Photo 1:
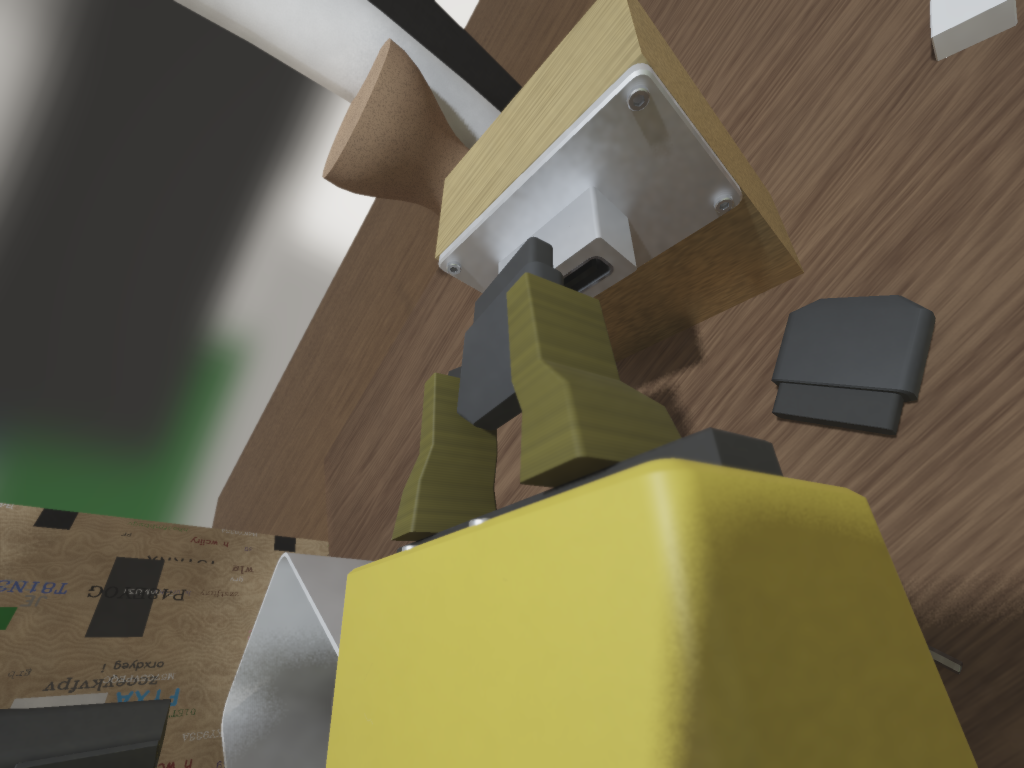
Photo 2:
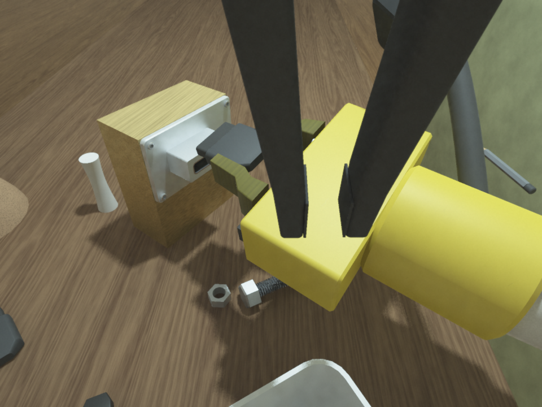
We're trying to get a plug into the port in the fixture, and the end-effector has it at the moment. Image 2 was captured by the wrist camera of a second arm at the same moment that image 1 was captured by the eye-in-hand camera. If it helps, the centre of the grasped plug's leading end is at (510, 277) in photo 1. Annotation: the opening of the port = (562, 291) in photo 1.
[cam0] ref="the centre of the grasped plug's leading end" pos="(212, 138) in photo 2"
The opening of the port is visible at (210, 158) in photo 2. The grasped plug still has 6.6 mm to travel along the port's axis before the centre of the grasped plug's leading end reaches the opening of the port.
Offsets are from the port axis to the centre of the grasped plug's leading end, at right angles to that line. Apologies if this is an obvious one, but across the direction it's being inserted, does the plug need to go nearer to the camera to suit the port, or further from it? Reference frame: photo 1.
further
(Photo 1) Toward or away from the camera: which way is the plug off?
Toward the camera
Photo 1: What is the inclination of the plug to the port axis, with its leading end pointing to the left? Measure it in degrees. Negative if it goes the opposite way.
-1.4
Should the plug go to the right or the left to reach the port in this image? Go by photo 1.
The right
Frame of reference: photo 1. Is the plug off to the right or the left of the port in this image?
The left
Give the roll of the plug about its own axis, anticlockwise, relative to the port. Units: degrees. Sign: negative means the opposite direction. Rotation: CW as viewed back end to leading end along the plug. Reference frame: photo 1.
10.4
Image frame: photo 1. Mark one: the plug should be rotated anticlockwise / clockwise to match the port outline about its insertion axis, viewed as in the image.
clockwise
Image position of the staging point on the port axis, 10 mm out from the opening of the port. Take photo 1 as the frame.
(564, 315)
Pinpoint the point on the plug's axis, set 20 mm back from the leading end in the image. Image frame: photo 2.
(232, 146)
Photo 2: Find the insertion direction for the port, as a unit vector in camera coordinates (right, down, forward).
[-0.81, -0.40, 0.43]
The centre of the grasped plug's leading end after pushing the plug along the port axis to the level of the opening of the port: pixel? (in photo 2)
(205, 135)
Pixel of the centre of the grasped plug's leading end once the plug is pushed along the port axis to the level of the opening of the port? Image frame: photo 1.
(511, 261)
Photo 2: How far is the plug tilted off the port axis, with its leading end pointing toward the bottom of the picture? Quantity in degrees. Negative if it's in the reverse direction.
0.8
